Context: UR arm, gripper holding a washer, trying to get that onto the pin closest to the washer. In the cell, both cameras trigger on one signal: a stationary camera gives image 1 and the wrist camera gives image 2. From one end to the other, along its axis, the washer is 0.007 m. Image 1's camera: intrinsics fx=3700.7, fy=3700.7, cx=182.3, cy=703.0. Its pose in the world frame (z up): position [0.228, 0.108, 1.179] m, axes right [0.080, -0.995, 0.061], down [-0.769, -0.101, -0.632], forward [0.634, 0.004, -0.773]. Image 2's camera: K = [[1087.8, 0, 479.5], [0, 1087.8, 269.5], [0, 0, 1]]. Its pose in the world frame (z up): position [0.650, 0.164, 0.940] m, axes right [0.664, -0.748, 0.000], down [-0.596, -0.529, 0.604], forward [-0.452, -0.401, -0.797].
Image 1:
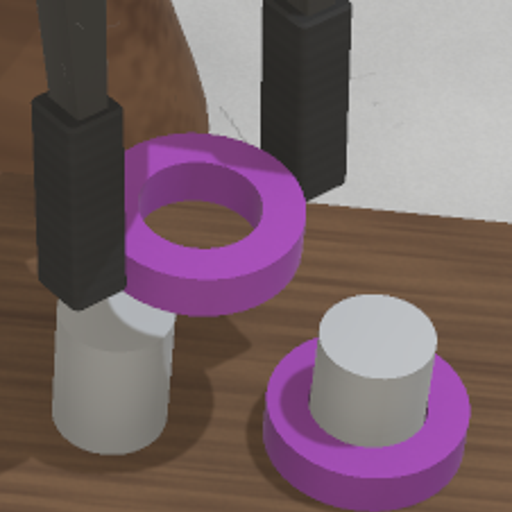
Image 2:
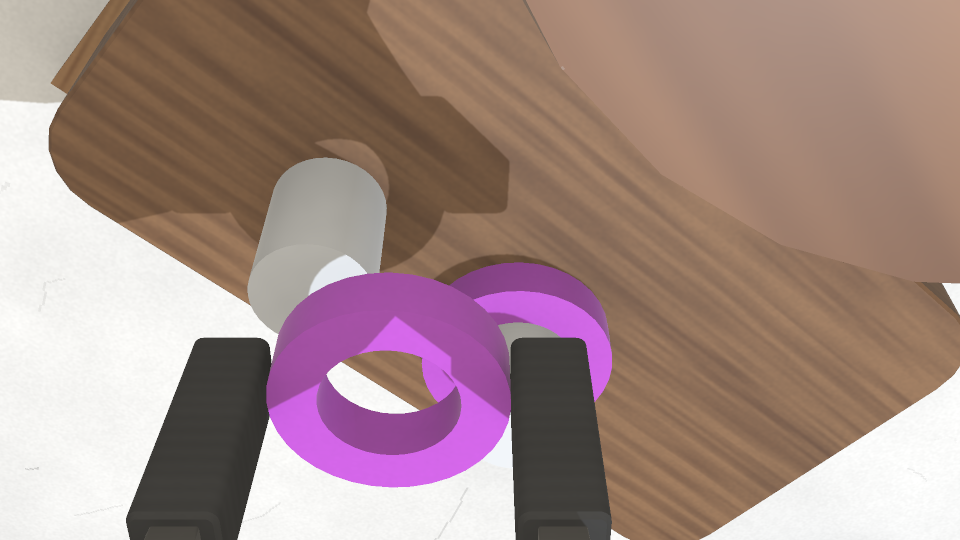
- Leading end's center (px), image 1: (197, 243)
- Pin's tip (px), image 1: (116, 309)
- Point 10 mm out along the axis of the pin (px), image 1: (120, 254)
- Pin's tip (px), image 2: (311, 296)
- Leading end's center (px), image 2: (392, 364)
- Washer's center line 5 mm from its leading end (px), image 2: (390, 393)
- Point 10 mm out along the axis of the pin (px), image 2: (301, 350)
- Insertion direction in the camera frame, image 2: [0.00, -0.60, 0.80]
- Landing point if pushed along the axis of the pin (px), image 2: (397, 315)
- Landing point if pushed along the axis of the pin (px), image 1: (192, 292)
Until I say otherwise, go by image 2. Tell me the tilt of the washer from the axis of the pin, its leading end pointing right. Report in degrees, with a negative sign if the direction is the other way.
0.0
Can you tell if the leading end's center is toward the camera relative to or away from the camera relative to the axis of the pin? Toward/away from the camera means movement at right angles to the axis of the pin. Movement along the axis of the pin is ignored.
Away
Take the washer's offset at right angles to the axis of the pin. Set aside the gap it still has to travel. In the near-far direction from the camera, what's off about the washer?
It's too far from the camera.
